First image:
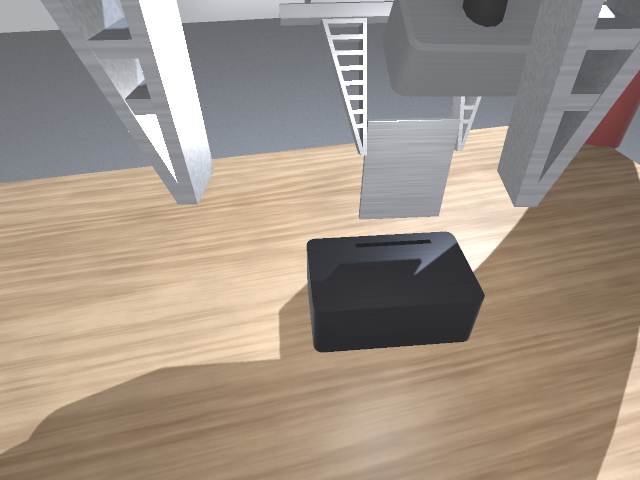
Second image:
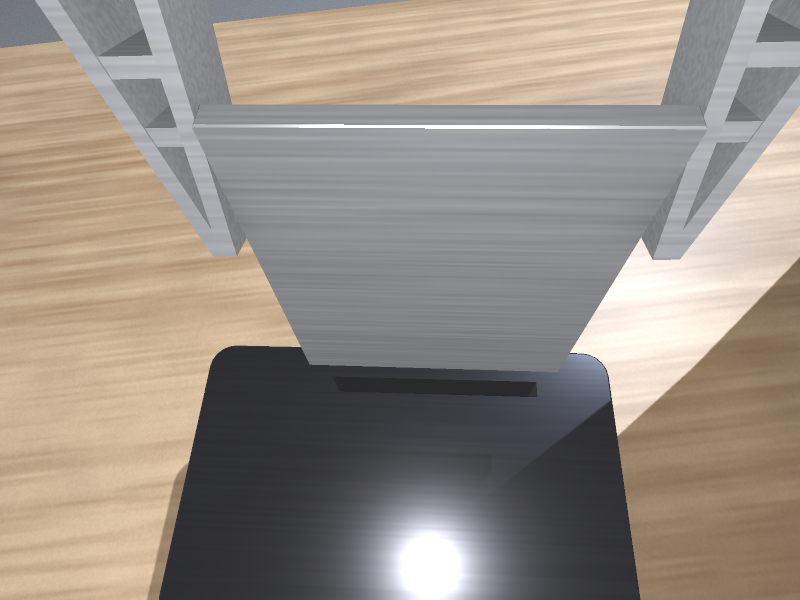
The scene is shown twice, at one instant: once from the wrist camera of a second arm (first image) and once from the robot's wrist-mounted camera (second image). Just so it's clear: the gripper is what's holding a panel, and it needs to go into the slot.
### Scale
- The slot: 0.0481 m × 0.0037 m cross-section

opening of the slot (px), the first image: [393, 243]
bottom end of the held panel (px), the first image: [398, 216]
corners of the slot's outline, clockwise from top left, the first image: [355, 243], [430, 239], [431, 243], [356, 247]
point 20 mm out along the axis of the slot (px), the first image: [397, 218]
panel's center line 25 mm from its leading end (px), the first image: [404, 179]
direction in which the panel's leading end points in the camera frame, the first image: [-0.02, 0.79, 0.62]
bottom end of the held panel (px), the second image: [432, 361]
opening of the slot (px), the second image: [432, 386]
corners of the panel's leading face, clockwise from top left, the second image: [312, 350], [556, 357], [557, 372], [310, 365]
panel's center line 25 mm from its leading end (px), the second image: [435, 297]
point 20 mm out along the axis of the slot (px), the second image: [433, 355]
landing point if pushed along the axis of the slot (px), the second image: [432, 395]
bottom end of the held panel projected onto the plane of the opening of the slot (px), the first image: [394, 245]
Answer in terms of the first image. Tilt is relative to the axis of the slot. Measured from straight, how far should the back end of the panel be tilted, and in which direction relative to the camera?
2°, toward the camera
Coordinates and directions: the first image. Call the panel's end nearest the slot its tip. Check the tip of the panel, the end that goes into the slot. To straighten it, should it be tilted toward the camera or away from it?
Away from it
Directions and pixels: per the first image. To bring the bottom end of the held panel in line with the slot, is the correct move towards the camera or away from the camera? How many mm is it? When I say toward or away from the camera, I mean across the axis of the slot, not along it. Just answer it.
2.0 mm away
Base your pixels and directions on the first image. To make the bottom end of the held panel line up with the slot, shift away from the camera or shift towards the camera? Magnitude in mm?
2.0 mm away
